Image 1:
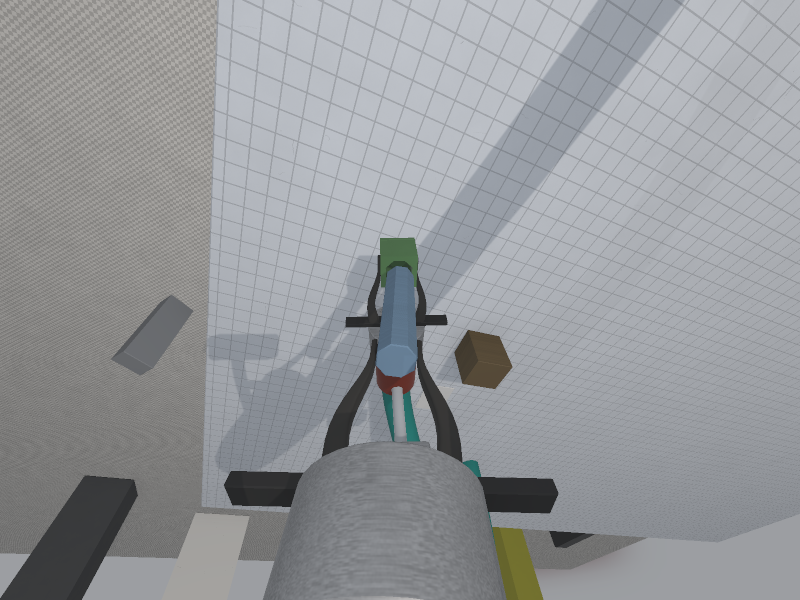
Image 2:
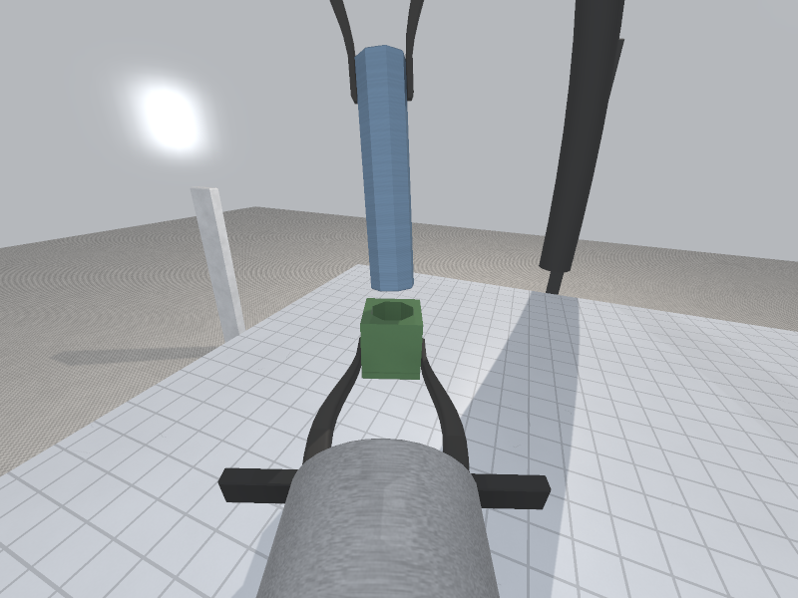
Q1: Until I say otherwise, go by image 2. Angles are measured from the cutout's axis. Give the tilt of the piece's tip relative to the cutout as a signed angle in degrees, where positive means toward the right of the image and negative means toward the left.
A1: +4°

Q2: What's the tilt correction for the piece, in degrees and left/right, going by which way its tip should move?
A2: 4° left

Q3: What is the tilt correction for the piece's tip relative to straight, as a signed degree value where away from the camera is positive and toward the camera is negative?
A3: +9°

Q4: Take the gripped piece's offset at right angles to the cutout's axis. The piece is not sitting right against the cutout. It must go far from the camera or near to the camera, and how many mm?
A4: Near to the camera, by 2.5 mm.

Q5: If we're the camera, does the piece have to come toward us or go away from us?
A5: toward us

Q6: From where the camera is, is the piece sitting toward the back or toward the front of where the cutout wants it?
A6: back
